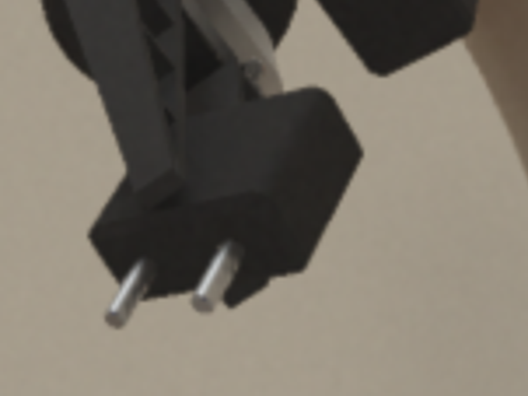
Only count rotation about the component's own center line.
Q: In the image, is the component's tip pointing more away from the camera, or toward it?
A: toward

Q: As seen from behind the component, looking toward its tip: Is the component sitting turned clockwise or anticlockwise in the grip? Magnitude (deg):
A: 7.6° anticlockwise
